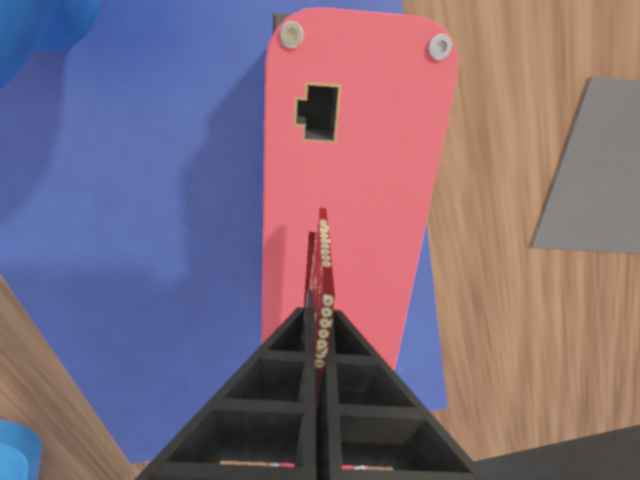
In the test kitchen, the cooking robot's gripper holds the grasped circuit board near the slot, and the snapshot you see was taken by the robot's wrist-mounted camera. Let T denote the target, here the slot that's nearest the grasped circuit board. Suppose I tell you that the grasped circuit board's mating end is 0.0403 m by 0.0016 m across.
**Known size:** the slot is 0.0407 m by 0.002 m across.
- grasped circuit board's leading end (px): [313, 284]
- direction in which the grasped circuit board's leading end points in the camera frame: [-0.01, -0.45, 0.89]
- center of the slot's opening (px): [307, 295]
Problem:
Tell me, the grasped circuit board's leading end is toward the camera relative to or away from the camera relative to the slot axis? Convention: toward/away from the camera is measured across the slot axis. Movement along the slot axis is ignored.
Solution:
toward
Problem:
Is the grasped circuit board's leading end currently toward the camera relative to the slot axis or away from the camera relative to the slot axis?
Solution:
toward
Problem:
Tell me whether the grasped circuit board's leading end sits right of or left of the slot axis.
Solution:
right
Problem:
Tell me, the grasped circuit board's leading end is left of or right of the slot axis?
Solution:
right
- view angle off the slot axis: 34°
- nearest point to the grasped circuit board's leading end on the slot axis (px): [307, 327]
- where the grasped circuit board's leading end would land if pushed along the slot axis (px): [312, 256]
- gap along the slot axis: 14.2 mm
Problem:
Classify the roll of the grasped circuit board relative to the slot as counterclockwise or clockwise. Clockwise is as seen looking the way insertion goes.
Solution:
clockwise
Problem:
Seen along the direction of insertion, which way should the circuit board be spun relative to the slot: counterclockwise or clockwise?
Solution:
It should be spun counterclockwise.
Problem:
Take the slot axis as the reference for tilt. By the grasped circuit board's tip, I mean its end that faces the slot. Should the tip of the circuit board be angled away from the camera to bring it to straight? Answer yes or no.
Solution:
yes
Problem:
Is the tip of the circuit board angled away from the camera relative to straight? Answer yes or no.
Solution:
no
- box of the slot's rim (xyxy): [300, 231, 316, 350]
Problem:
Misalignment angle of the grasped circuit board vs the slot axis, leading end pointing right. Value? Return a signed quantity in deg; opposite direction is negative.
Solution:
+1
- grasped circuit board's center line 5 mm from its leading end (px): [313, 297]
